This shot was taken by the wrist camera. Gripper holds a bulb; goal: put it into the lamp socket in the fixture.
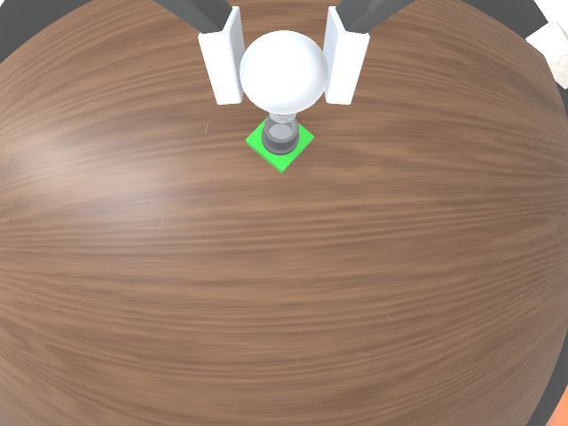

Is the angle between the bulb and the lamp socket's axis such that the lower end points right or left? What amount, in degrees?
2° right
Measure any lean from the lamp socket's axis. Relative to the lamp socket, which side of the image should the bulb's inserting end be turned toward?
Left
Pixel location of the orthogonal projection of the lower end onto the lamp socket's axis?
[283, 113]
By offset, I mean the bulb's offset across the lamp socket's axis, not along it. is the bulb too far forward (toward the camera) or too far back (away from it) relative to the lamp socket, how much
too far back, 1.1 mm
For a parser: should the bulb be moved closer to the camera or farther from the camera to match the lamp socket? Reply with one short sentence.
It should be moved closer to the camera.
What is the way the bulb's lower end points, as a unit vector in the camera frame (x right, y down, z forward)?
[-0.02, 0.04, 1.00]
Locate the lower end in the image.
[282, 111]
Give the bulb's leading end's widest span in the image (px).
28
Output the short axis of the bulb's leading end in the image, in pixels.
24
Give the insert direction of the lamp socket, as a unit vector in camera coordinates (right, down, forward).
[-0.06, 0.02, 1.00]
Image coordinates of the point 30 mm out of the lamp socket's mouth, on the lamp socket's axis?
[284, 100]
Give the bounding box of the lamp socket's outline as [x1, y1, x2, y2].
[267, 114, 295, 139]
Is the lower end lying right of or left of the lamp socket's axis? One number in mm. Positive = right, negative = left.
-0.3
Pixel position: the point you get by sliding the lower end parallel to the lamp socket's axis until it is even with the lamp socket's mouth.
[281, 124]
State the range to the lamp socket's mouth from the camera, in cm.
13.3 cm
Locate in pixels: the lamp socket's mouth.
[281, 126]
